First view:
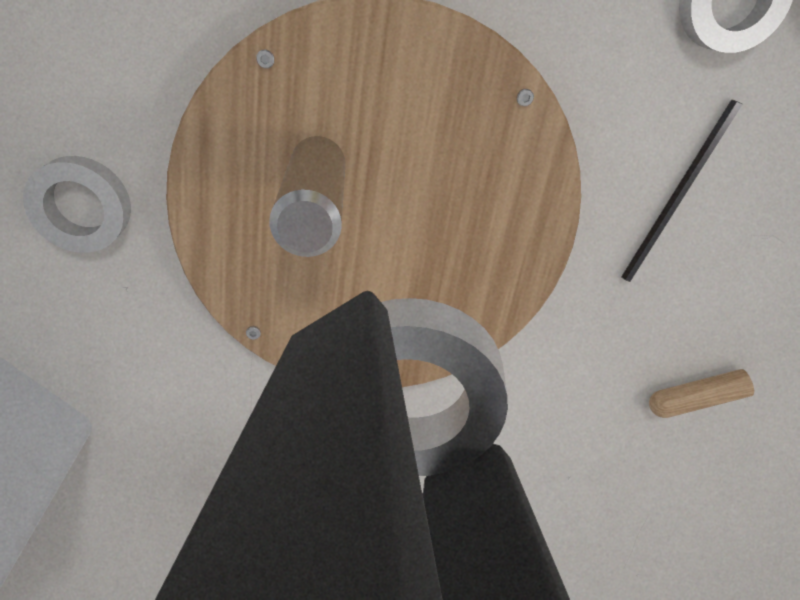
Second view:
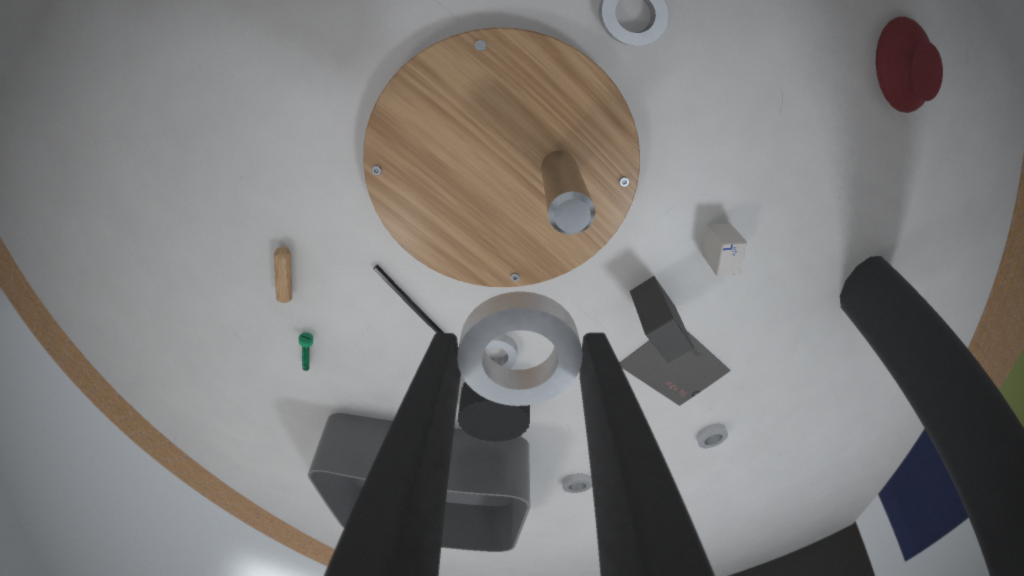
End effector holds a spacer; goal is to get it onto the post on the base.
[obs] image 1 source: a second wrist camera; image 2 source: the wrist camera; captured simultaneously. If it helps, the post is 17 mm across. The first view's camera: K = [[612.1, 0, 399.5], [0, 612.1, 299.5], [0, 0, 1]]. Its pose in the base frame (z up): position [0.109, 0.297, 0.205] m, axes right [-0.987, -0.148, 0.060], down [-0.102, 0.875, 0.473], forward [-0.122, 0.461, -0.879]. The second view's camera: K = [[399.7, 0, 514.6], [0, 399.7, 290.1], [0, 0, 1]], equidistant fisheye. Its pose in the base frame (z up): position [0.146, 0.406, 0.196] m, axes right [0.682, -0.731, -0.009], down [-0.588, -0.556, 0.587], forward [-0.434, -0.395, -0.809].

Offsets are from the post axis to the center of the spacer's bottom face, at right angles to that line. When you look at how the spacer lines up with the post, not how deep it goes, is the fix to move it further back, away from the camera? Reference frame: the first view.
No
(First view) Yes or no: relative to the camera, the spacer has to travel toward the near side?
Yes
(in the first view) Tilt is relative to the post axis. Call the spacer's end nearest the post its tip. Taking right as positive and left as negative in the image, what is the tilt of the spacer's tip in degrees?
7°
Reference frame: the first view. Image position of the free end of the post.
[305, 227]
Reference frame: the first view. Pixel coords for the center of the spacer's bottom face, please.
[411, 375]
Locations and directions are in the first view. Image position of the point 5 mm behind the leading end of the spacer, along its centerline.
[410, 394]
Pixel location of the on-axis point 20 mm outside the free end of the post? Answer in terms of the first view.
[297, 263]
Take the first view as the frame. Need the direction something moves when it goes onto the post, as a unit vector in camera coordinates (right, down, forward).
[-0.06, -0.47, 0.88]
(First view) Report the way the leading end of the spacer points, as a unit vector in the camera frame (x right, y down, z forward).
[0.06, -0.52, 0.85]
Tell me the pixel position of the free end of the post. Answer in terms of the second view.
[572, 216]
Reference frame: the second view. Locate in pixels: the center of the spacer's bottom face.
[519, 342]
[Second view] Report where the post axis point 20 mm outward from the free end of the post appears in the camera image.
[579, 243]
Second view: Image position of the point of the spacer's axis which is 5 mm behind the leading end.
[519, 353]
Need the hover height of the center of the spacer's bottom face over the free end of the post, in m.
0.0500 m
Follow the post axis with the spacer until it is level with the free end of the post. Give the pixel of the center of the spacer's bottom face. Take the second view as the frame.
[519, 247]
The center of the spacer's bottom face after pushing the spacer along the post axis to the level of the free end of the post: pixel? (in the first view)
[395, 255]
